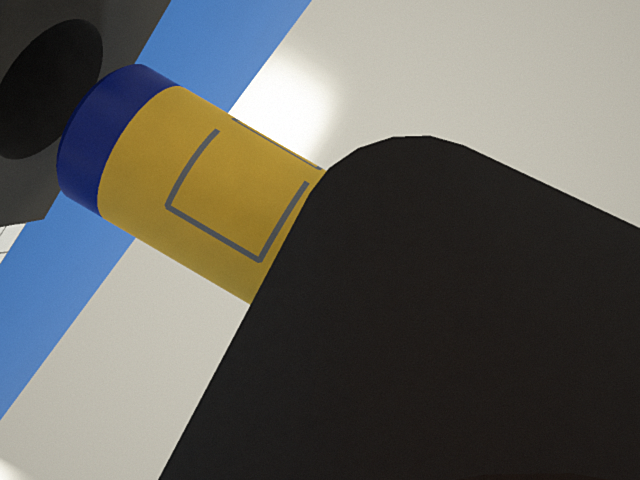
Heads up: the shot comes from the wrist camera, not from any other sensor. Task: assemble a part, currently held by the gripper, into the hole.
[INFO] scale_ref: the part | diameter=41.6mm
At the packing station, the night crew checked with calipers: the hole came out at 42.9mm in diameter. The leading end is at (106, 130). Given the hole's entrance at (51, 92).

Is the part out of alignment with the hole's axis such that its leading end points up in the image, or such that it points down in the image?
Down
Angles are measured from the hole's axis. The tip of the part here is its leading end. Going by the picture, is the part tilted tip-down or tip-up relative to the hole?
tip-down
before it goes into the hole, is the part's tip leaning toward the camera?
no
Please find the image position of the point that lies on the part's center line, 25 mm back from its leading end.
(184, 176)
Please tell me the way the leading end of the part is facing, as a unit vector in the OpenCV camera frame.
[-0.86, -0.51, 0.01]
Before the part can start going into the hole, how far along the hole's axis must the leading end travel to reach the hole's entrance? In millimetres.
17 mm
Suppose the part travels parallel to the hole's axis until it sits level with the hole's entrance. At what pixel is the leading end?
(51, 95)
